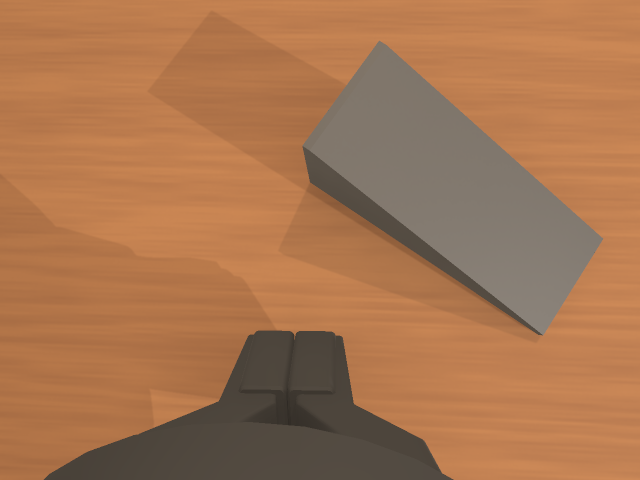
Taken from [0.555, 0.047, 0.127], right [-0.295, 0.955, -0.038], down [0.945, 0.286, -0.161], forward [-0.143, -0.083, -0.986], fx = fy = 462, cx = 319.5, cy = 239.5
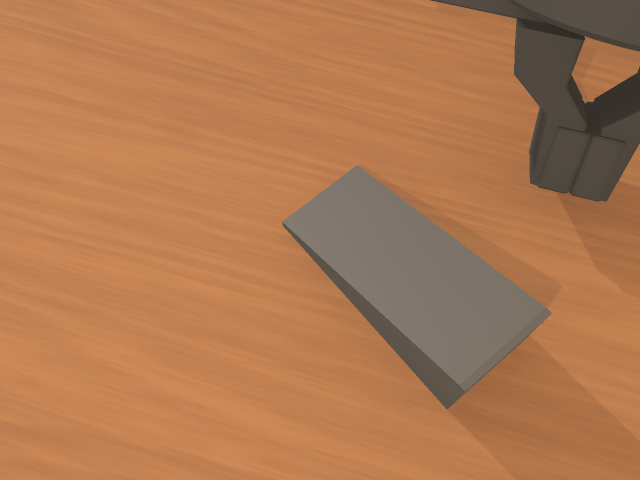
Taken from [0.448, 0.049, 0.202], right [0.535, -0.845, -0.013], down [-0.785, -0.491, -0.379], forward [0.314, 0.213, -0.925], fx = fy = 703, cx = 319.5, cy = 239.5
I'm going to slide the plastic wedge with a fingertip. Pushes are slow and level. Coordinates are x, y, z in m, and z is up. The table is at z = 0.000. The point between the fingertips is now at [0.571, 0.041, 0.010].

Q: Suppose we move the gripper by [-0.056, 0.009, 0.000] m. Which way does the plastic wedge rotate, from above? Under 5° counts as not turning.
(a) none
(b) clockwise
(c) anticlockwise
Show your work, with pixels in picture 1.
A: The push goes from [296, 374] to [395, 174].
In picture 1, it goes mostly up.
The center of mass is at [426, 180].
The push's line passes left of the center of mass.
Pushing up, left of the center of mass, turns it clockwise.
Answer: b

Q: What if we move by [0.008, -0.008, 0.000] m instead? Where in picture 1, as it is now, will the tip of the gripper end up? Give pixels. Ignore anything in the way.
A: [256, 398]

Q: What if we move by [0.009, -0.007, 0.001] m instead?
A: [258, 403]
